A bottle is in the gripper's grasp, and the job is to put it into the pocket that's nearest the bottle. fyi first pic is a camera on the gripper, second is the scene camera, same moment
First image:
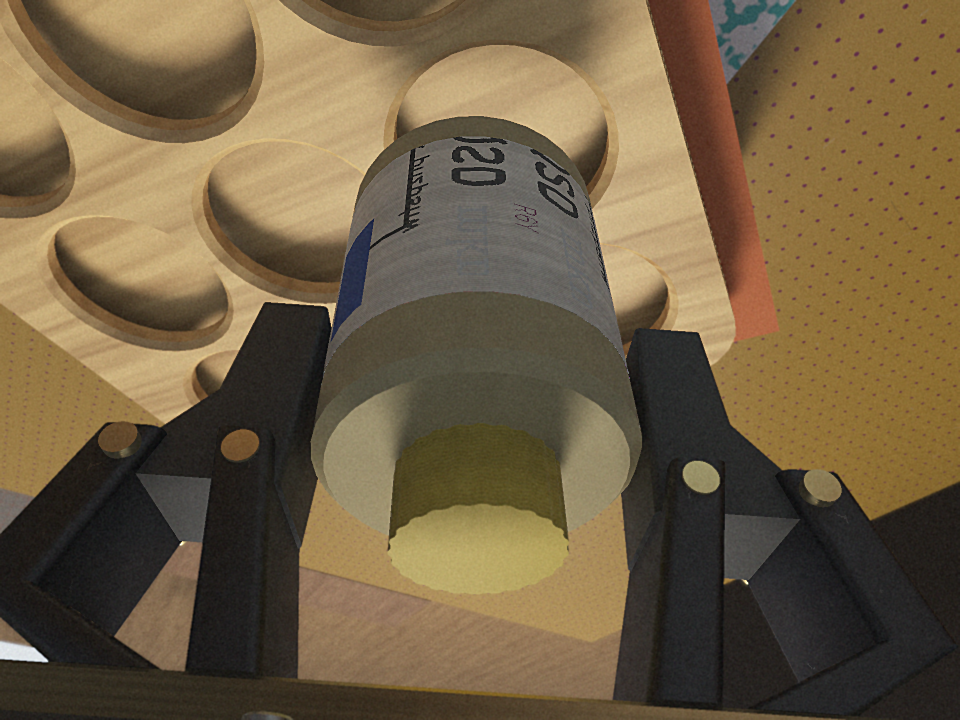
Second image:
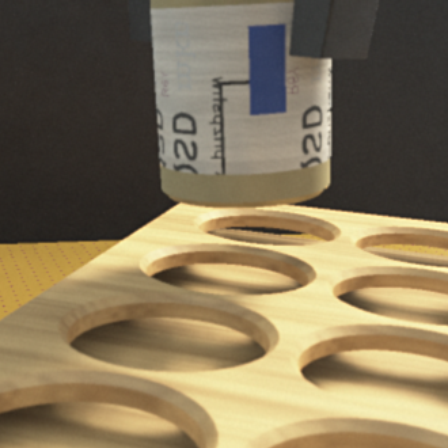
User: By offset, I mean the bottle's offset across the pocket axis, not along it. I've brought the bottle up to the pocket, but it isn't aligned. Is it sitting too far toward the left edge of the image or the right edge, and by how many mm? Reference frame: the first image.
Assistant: The left edge, 4.6 mm
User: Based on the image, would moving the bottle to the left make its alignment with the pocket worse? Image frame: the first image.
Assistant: Yes
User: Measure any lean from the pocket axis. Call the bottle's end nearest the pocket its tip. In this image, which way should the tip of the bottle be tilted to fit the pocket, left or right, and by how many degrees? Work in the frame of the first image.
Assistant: Right, 4 degrees
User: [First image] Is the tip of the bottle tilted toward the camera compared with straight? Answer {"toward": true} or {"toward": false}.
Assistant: {"toward": false}
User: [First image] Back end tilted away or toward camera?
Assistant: toward
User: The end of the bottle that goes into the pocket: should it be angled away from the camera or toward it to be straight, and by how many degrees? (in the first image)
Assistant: Toward the camera, 4°
